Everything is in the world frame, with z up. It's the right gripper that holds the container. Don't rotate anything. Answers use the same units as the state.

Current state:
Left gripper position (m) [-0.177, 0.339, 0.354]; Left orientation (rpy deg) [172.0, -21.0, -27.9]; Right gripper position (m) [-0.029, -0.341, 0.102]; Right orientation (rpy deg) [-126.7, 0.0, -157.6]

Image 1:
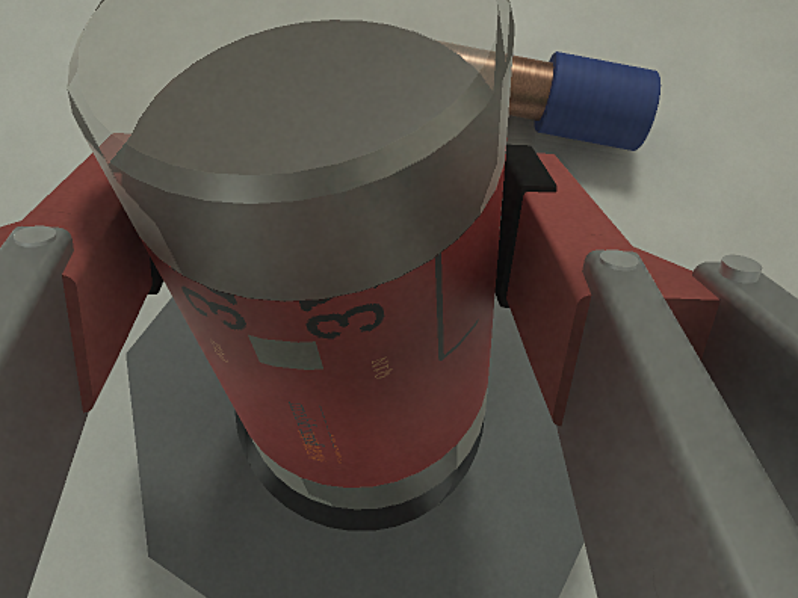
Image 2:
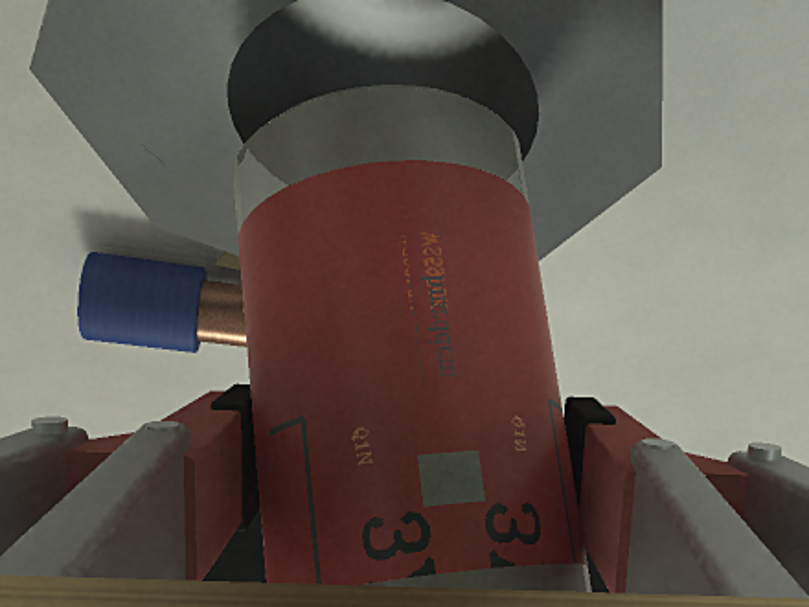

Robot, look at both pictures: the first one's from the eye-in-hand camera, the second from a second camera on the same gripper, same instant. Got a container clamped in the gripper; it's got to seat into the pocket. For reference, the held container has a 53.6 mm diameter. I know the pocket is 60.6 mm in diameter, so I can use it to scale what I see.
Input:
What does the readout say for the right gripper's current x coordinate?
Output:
-0.029 m

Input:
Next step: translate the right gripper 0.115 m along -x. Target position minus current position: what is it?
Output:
[-0.115, 0.000, 0.000]

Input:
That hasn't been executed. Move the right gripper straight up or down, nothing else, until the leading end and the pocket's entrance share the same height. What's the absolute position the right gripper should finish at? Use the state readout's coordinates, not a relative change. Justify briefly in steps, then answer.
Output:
Now at [-0.029, -0.341, 0.102]
Move by [0.000, 0.000, -0.013]
x: -0.029 + 0.000 = -0.029
y: -0.341 + 0.000 = -0.341
z: 0.102 - 0.013 = 0.089
Answer: [-0.029, -0.341, 0.089]

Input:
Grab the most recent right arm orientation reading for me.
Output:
[-126.7, 0.0, -157.6]
